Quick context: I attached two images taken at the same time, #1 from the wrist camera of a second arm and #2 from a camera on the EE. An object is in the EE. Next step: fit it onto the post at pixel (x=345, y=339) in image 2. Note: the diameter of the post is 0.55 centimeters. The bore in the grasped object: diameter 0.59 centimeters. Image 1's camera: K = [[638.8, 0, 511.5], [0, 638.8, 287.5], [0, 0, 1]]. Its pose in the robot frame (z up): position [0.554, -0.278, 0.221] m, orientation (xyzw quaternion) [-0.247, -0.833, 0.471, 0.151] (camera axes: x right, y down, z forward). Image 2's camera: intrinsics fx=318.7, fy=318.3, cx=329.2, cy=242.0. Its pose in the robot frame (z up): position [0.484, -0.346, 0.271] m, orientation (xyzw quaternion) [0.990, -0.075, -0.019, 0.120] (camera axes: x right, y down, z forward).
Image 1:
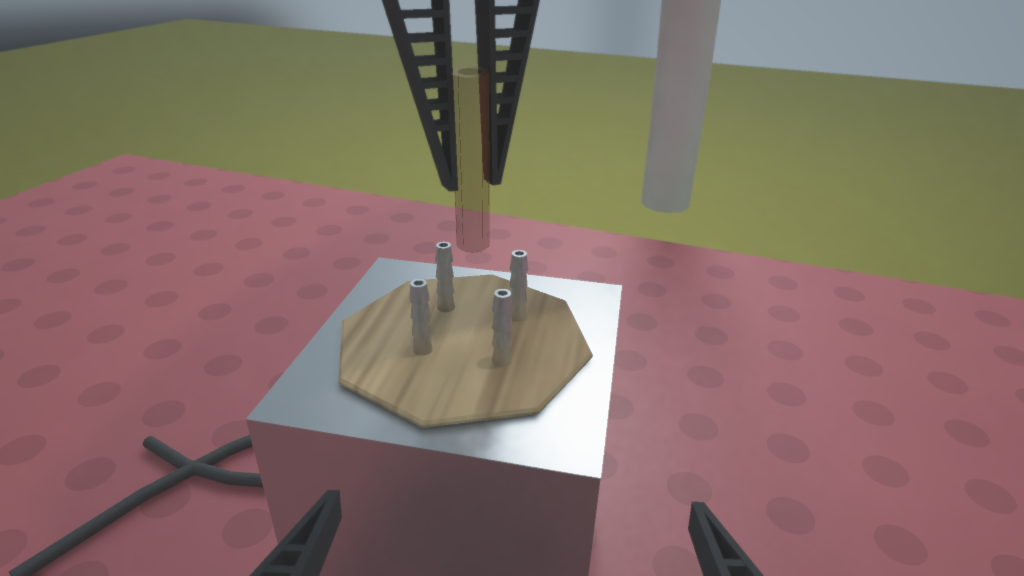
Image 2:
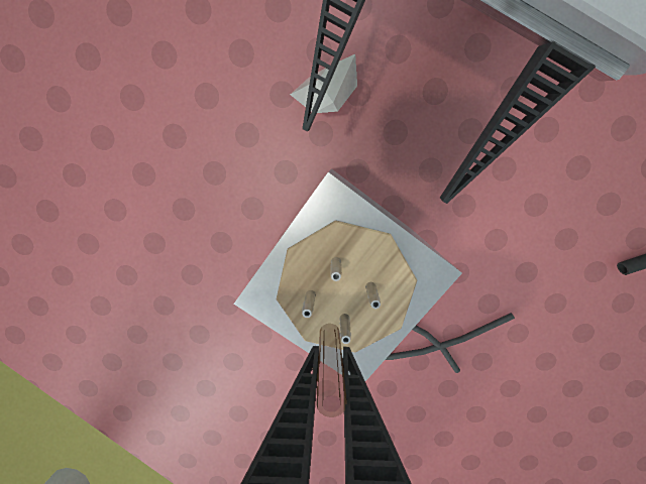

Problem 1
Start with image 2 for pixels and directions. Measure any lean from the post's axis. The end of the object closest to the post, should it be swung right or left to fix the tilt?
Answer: It should be swung right.

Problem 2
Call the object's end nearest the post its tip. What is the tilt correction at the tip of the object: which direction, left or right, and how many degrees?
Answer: Right, 2.0°

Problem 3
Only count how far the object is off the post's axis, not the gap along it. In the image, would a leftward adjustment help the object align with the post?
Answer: No

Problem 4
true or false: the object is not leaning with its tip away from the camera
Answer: false

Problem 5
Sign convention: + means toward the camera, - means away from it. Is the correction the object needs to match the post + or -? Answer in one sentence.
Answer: The correction is -.

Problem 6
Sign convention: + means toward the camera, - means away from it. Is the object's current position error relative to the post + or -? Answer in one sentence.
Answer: The error is +.
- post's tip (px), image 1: (443, 244)
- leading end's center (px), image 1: (473, 244)
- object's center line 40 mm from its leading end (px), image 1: (470, 110)
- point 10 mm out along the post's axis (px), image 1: (442, 213)
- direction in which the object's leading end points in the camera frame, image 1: [-0.02, 0.82, 0.58]
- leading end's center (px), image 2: (329, 332)
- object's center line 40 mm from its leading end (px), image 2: (331, 384)
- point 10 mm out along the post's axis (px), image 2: (346, 352)
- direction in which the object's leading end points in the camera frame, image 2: [-0.01, -0.17, 0.99]
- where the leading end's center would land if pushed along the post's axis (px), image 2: (329, 332)
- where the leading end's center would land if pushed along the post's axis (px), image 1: (473, 246)
